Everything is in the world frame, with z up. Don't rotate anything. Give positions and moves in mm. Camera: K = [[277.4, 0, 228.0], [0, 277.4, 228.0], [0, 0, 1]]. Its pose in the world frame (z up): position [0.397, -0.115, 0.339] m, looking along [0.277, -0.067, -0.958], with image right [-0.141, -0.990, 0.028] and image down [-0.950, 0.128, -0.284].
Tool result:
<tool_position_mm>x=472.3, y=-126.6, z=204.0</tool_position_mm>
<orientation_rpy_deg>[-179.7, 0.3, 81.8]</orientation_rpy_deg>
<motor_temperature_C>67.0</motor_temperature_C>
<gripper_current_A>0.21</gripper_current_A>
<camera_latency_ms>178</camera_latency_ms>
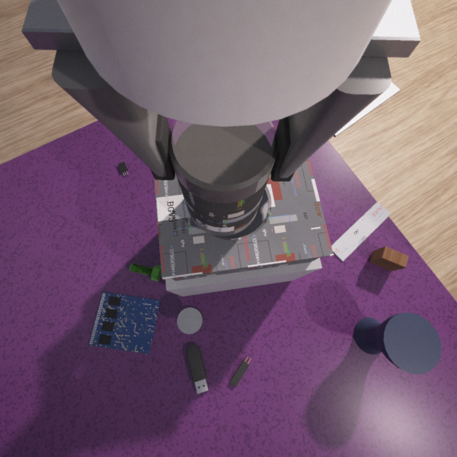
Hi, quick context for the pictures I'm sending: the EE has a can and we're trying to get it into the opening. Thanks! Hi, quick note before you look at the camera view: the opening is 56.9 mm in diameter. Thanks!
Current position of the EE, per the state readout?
x=472.3, y=-126.6, z=204.0
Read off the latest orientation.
[-179.7, 0.3, 81.8]
